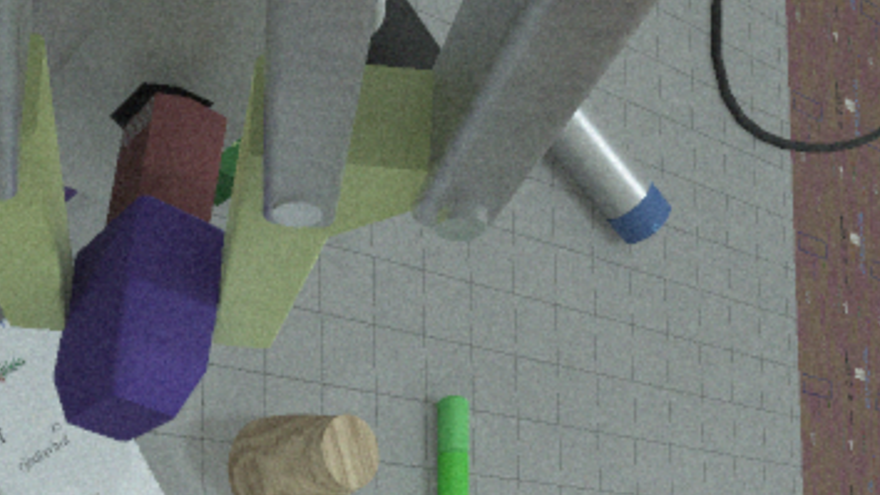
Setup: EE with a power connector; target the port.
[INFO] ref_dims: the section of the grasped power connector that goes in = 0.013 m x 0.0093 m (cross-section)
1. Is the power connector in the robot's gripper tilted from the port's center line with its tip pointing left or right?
right
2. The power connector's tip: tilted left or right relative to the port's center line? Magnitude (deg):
right, 5.2 deg
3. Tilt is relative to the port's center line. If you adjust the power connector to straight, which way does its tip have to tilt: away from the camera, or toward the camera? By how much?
Toward the camera, 2.9 degrees
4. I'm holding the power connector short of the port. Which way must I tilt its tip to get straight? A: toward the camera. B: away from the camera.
A
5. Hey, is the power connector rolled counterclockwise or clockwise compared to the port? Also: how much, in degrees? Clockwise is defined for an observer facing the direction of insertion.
counterclockwise, 2.5 deg
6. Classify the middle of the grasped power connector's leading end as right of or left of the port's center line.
right
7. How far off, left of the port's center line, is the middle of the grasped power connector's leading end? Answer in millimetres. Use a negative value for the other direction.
-1.9
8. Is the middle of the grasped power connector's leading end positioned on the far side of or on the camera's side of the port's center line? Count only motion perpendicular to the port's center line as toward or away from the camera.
camera's side
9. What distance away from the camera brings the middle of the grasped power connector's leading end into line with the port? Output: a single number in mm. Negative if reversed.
+3.9
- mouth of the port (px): [157, 113]
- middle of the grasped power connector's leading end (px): [171, 125]
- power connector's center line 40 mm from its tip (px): [118, 419]
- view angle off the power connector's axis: 56.0 deg
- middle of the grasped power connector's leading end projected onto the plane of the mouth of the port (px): [173, 97]
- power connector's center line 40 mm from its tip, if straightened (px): [147, 428]
